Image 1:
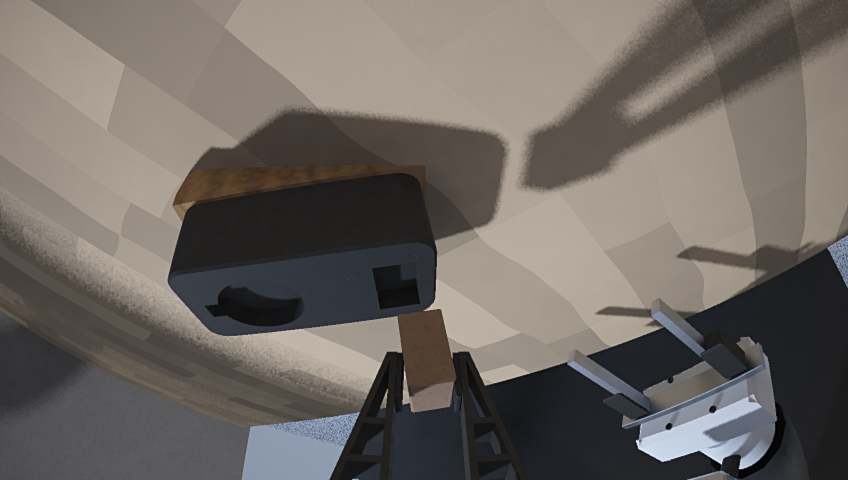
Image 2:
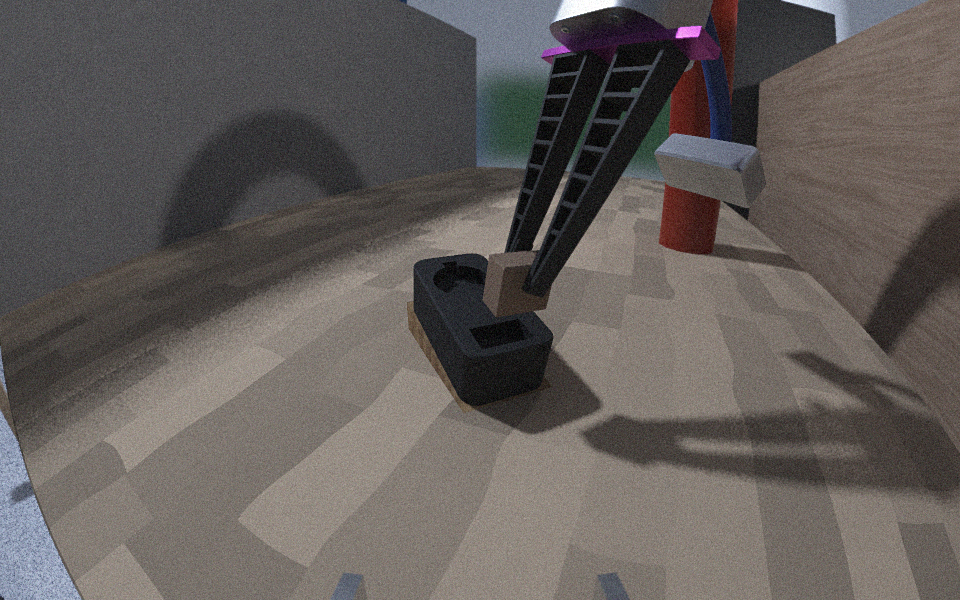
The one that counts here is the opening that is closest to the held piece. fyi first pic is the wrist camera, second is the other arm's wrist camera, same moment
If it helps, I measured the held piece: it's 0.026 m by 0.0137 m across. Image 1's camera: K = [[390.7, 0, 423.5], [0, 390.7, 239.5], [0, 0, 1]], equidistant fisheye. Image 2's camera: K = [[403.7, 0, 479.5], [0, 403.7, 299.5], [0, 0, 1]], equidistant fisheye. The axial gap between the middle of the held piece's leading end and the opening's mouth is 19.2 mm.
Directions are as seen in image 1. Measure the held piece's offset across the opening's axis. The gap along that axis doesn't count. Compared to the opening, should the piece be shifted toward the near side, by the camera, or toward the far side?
Toward the far side, 1 mm.

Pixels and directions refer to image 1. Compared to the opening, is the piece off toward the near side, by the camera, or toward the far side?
Toward the near side, 1 mm.

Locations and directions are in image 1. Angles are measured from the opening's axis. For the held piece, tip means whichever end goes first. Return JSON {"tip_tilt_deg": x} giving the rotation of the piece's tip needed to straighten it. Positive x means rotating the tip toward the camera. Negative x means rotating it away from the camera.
{"tip_tilt_deg": 2}

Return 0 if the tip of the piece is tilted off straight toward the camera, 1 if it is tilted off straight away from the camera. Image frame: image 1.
1
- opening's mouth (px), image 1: [398, 287]
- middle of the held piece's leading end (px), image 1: [419, 330]
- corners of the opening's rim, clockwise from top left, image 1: [372, 268], [419, 261], [420, 303], [380, 309]
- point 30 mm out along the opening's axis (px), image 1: [411, 363]
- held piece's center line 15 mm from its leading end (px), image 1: [427, 370]
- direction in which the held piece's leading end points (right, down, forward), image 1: [-0.16, -0.74, 0.66]
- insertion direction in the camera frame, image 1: [-0.17, -0.76, 0.62]
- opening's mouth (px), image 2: [501, 333]
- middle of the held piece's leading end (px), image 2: [514, 306]
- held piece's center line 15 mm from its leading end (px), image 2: [519, 277]
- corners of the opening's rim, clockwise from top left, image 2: [468, 329], [519, 318], [534, 337], [482, 349]
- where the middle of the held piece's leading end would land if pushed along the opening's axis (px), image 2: [508, 338]
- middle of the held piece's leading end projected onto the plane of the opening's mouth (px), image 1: [410, 283]
